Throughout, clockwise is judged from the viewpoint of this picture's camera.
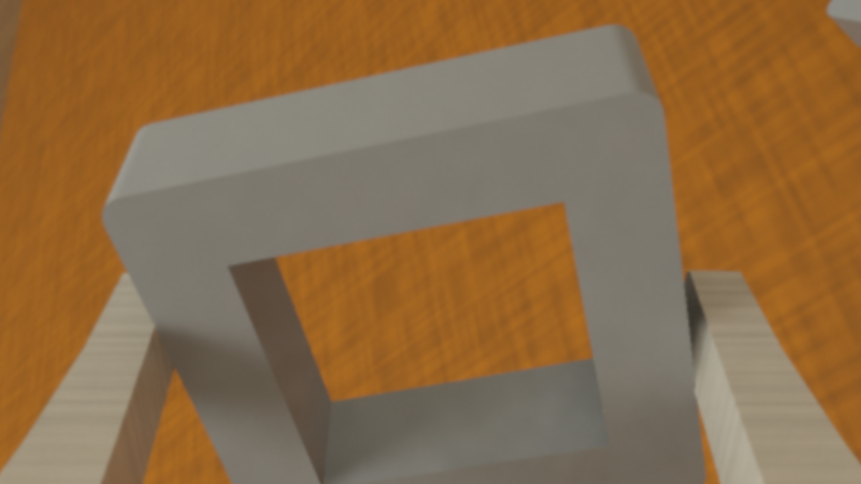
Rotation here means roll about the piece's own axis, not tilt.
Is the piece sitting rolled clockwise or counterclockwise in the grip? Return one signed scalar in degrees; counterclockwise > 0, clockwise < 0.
12.9
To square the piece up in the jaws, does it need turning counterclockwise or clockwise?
Clockwise
